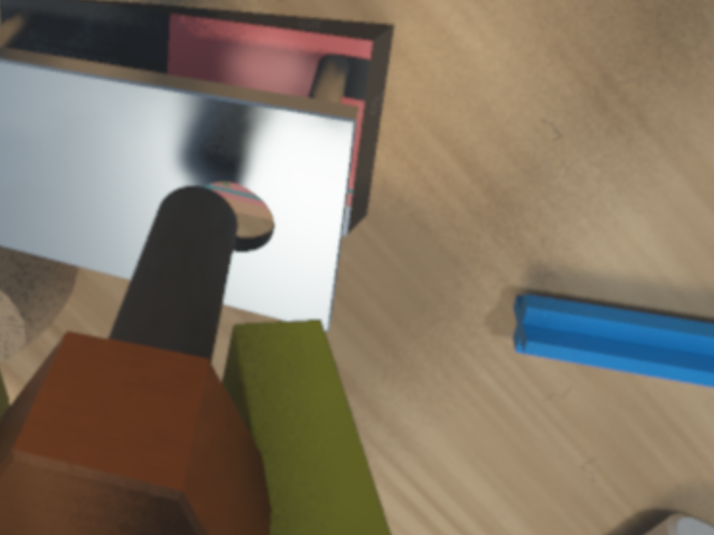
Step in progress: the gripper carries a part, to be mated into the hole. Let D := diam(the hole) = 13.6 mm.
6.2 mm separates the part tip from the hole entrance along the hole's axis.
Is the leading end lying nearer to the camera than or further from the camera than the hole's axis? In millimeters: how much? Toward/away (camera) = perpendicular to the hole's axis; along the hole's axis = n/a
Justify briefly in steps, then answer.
Leading end at [198, 217], hole at [231, 218]
Gap along the axis ≈ 6.2 mm
Pushed straight in, it lands at [208, 192]
Its miss has a component of 14.8 px nearer to the camera
Scale that way ≈ 4.9 px/mm
Offset = 14.8 / 4.9 = 3.0 mm
Final answer: nearer, 3.0 mm

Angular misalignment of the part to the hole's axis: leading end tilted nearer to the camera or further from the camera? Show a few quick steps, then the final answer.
If it were straight, the part would be seen about 42° from end-on
It's seen about 32° from end-on
Its back end leans 42 - 32 = 10° nearer to the camera, so its leading end points further from the camera
Final answer: further

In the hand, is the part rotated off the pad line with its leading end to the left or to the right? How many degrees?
right, 17°

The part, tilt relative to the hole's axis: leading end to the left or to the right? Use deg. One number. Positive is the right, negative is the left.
-4
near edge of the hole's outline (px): [244, 186]
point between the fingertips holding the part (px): [113, 365]
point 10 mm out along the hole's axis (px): [216, 261]
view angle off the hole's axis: 41°
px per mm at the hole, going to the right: 6.6
